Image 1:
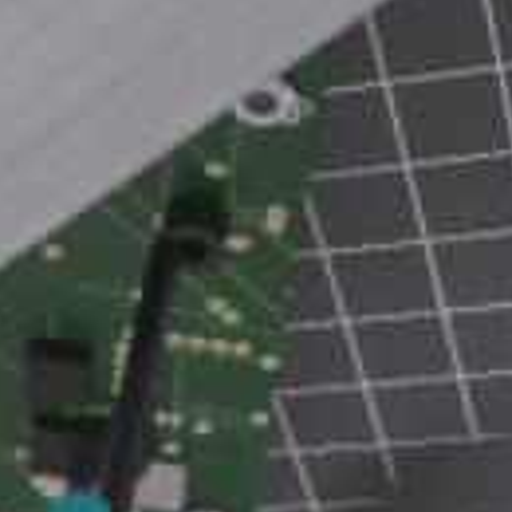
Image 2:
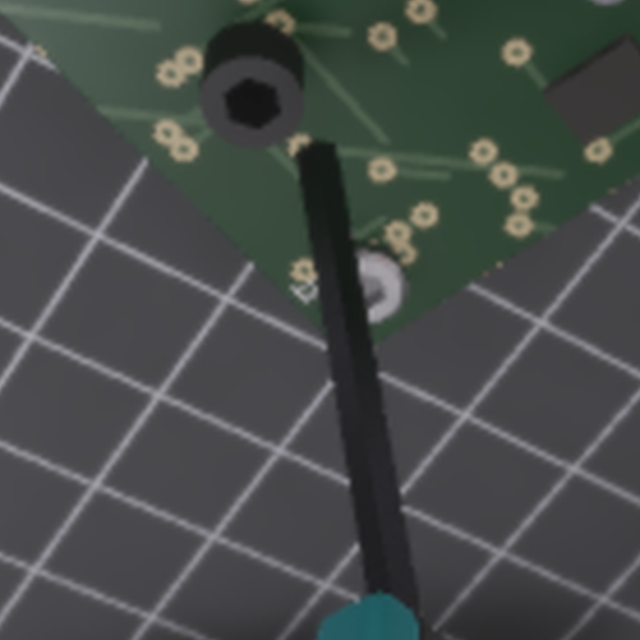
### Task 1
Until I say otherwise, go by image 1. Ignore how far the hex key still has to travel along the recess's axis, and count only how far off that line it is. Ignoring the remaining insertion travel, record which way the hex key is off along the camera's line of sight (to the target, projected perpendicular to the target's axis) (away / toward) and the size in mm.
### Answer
Toward, 3.7 mm
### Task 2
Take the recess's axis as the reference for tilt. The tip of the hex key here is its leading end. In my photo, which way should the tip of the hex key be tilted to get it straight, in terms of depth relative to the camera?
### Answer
Toward the camera
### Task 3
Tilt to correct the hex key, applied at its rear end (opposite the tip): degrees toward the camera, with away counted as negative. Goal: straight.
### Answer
-9°
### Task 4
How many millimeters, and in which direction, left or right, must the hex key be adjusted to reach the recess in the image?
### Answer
2.4 mm, right
